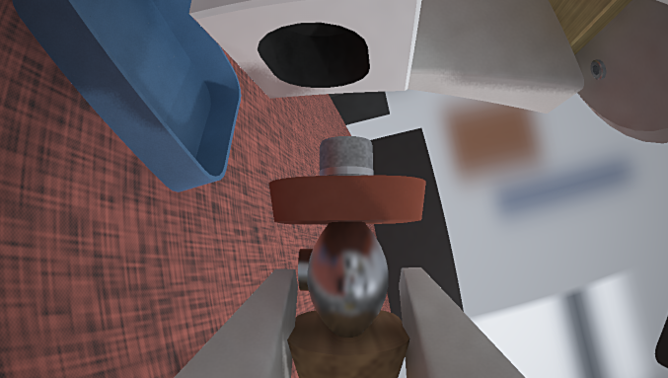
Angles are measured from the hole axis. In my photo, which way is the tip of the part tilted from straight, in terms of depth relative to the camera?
Away from the camera

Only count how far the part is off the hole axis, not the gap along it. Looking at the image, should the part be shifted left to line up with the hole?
Yes

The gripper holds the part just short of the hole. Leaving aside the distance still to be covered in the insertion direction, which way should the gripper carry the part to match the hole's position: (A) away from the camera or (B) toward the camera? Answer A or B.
B

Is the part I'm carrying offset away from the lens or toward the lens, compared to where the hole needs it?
It's offset away from the lens.
